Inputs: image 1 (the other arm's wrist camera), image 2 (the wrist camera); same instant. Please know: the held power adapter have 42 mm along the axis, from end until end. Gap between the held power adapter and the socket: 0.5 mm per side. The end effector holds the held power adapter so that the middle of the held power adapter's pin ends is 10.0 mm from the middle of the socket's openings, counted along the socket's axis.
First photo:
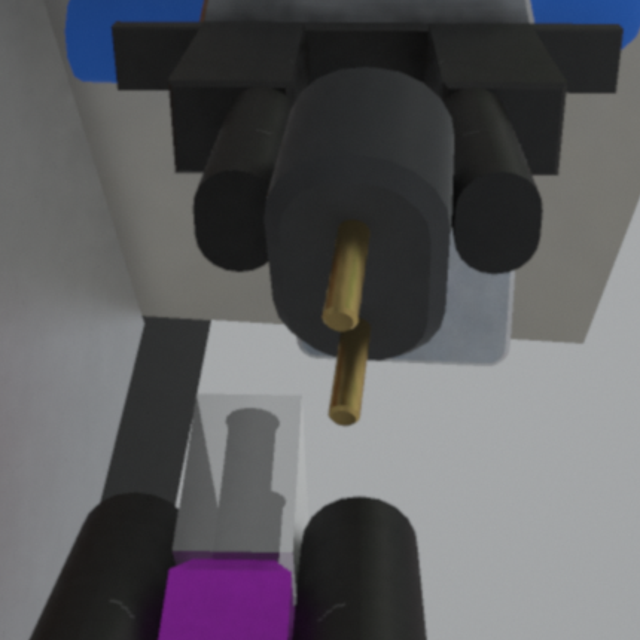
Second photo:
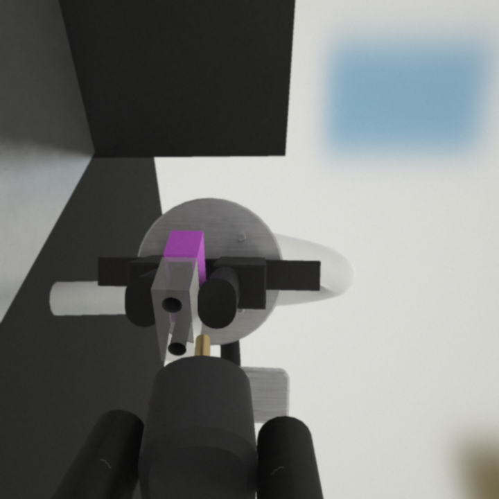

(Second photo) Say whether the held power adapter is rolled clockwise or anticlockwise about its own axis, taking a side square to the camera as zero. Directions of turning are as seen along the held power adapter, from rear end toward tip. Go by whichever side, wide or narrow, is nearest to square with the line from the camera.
anticlockwise

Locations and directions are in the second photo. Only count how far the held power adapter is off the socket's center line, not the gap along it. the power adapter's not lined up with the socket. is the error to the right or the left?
to the right

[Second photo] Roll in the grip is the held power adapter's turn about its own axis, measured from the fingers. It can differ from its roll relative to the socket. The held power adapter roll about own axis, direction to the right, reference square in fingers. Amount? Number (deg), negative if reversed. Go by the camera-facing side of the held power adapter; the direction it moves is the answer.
1

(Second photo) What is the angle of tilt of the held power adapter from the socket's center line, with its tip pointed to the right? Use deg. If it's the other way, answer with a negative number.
-4

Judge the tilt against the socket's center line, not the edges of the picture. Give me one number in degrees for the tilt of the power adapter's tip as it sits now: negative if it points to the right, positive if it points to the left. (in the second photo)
+4°

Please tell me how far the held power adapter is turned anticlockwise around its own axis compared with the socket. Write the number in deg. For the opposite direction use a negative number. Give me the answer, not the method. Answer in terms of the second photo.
-2

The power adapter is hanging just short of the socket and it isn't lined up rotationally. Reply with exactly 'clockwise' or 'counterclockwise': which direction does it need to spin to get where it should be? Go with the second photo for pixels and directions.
counterclockwise

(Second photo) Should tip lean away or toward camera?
toward

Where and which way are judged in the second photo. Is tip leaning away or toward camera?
away

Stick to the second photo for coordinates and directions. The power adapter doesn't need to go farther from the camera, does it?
No, it doesn't.

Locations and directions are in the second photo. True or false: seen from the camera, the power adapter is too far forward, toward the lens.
False
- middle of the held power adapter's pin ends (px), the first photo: (341, 372)
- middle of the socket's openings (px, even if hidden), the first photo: (257, 464)
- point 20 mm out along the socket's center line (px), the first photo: (270, 329)
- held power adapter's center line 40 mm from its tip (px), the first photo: (371, 173)
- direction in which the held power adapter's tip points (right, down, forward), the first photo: [-0.11, 0.61, -0.79]
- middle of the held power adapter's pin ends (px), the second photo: (203, 363)
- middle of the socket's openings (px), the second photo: (174, 328)
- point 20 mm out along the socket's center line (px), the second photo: (162, 377)
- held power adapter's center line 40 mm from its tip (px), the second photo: (199, 489)
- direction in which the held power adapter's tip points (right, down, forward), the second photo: [-0.07, -0.47, 0.88]
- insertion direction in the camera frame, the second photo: [0.03, -0.54, 0.84]
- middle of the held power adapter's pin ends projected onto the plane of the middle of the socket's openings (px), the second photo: (206, 339)
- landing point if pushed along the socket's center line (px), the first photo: (340, 444)

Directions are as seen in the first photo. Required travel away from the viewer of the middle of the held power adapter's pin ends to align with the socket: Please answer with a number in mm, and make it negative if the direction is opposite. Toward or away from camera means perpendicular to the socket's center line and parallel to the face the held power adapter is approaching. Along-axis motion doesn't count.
5.5

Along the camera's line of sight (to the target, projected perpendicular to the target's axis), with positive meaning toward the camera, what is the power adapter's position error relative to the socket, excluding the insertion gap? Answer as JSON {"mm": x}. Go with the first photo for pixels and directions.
{"mm": 5.5}
